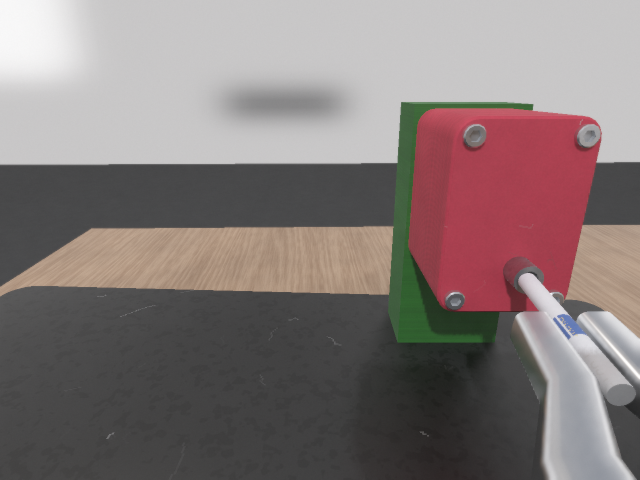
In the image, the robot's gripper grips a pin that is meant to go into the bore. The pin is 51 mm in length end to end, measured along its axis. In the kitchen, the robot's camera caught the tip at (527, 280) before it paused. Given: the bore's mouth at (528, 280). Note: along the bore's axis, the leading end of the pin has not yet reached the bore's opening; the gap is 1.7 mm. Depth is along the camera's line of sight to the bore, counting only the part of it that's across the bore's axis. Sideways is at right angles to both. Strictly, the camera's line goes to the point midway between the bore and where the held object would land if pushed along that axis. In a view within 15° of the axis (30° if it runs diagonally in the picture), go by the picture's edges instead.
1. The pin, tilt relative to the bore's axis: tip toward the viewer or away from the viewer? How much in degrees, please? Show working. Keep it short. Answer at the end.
If it were straight, the pin would be seen about 36° from end-on
It's seen about 32° from end-on
Its tail end leans 36 - 32 = 4° toward the viewer, so its tip points away from the viewer
So: 4° away
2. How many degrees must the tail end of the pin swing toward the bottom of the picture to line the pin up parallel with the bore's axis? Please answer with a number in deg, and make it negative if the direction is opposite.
-4
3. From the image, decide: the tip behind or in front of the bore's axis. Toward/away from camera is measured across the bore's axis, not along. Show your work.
Tip at (527, 280), bore at (528, 280)
Gap along the axis ≈ 1.7 mm
Pushed straight in, it lands at (524, 278)
Its miss has a component of 4.2 px toward the viewer
Scale that way ≈ 2.85 px/mm
Offset = 4.2 / 2.85 = 1.5 mm
So: In front
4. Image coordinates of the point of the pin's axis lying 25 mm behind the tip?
(562, 324)
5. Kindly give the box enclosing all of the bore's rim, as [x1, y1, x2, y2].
[520, 272, 537, 288]
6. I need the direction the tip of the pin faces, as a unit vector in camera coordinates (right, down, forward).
[0.11, -0.34, 0.93]
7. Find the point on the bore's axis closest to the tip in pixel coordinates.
(531, 282)
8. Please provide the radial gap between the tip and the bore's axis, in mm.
1.6
